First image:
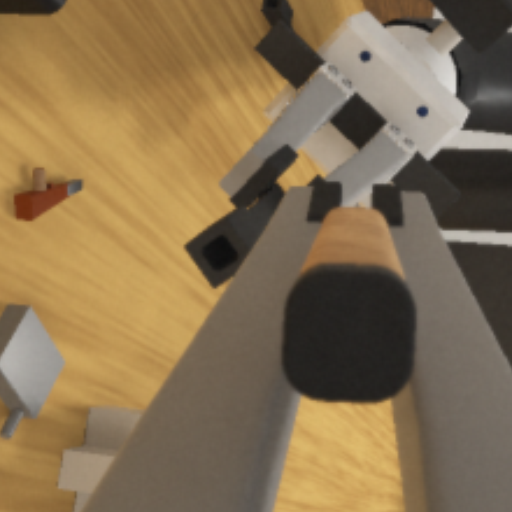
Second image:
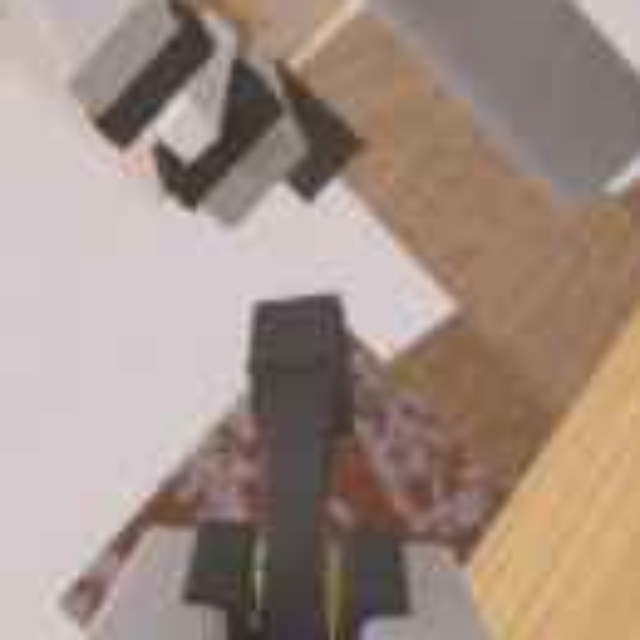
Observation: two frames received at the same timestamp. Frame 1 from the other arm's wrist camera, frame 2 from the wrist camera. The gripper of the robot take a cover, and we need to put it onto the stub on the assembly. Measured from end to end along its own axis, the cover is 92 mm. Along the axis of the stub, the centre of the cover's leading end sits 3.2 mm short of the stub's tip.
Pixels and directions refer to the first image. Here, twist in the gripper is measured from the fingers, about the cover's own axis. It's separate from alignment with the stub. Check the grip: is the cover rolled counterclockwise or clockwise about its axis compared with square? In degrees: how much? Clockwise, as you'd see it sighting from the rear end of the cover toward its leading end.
12° counterclockwise
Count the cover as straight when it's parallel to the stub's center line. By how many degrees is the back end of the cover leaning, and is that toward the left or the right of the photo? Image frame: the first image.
3°, toward the right.
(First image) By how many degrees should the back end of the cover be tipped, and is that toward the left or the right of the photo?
3°, toward the left.
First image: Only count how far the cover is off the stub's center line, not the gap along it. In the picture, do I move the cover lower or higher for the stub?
Move it higher in the picture.
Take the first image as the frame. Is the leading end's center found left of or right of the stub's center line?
Left
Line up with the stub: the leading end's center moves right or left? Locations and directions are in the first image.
Right
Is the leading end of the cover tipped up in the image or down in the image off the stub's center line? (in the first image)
Down
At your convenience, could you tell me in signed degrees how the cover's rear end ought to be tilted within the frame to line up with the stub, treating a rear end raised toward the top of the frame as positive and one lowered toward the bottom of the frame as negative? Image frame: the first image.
-4°
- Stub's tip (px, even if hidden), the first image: (355, 220)
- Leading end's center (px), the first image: (219, 253)
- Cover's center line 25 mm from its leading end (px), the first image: (241, 232)
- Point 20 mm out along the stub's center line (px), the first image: (355, 212)
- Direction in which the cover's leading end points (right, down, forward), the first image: [-0.02, 0.11, -0.99]
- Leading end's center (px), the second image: (303, 337)
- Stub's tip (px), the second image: (187, 134)
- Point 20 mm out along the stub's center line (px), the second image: (172, 201)
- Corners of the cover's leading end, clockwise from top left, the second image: (251, 301), (341, 290), (354, 371), (266, 383)
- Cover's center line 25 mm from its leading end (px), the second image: (300, 419)
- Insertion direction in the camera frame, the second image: [0.00, -0.55, 0.84]
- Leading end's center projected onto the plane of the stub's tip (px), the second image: (304, 326)
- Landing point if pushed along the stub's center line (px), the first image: (217, 255)
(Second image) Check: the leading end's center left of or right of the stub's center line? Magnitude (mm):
18.3 mm right
